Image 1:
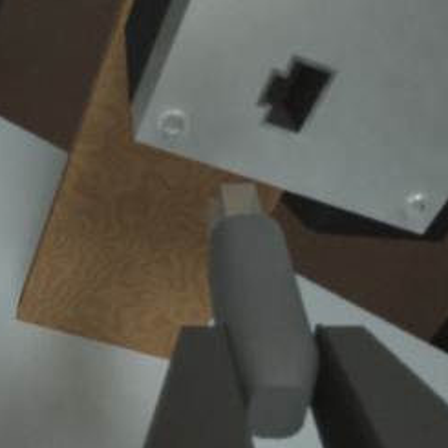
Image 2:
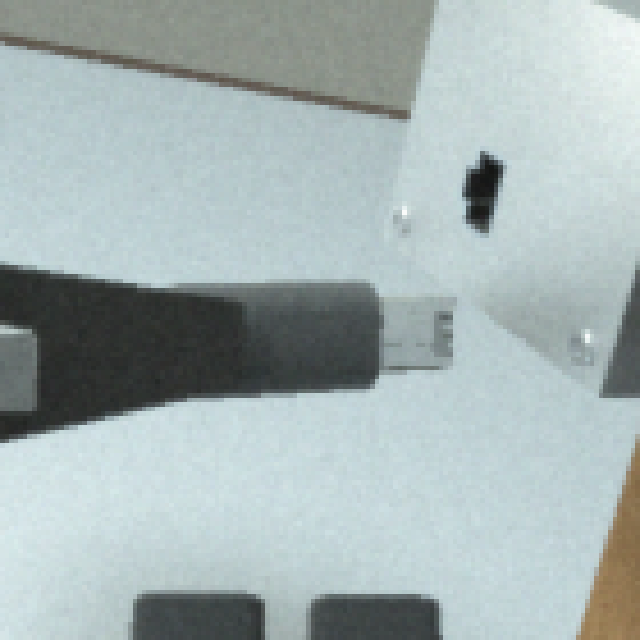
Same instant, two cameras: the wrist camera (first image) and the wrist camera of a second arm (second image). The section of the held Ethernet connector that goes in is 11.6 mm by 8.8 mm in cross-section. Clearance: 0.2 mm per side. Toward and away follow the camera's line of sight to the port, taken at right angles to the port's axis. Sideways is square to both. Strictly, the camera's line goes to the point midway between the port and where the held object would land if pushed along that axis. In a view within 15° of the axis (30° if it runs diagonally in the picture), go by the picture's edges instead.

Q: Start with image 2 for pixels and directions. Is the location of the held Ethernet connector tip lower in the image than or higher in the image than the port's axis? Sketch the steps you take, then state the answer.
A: Tip at [443, 331], port at [484, 193]
Gap along the axis ≈ 0.4 mm
Pushed straight in, it lands at [445, 331]
Its miss has a component of 138.4 px down in the image
Scale that way ≈ 6.24 px/mm
Offset = 138.4 / 6.24 = 22.2 mm
Final answer: lower

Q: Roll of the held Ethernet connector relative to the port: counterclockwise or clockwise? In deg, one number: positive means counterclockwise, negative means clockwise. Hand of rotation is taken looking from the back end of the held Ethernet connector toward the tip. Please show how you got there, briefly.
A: Across its tip, its midline runs from [442, 366] to [443, 295]
Matched to the port, that would run from [436, 363] to [450, 298]
So it's rolled about 19° counterclockwise
Final answer: 19

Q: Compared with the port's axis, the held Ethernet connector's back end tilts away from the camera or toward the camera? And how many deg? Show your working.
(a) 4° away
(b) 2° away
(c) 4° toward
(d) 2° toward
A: Tip at [443, 331]
30 mm back along its center line: [279, 338]
If it were straight, that would be at [282, 332]
The difference has a component of 3.2 px away from the camera
At about 3.21 px/mm, that's 3.2 / 3.21 = 1.0 mm
Its back end leans asin(1.0 / 30) = 2° that way, so its tip points toward the camera
Final answer: b

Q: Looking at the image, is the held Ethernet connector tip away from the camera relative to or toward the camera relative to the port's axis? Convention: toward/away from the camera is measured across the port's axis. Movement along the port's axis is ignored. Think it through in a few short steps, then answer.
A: Image 2: tip at [443, 331], port at [484, 193]
Image 1: tip at [234, 208], port at [297, 98]
Let g be the gap along the axis, d the offset away from image 2's camera, and s the offset downward in image 2
s ≈ 22.2 mm
In image 2 it looks 5.5 mm out along the axis: 0.81 g + 0.59 d - 0.03 s = 5.5
In image 1 it looks -20.6 mm across the axis (right is positive): -0.83 d - 0.56 s = -20.6
Solving: g = 0.4 mm, d = 9.8 mm
Final answer: away

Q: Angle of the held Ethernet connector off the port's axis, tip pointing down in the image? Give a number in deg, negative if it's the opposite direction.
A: -2

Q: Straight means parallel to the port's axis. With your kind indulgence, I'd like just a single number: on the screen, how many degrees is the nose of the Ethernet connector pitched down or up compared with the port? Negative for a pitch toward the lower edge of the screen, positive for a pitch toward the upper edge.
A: +2°

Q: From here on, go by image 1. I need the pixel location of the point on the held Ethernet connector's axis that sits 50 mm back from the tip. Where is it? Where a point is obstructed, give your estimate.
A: [273, 396]

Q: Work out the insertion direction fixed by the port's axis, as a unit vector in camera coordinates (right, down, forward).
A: [0.00, -0.59, 0.81]

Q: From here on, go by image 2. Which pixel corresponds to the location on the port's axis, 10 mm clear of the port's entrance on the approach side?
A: [432, 191]

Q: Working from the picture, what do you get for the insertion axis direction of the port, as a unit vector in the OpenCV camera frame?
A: [0.84, -0.02, 0.54]

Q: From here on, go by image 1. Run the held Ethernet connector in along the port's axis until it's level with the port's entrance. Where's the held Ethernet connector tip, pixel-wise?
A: [233, 207]
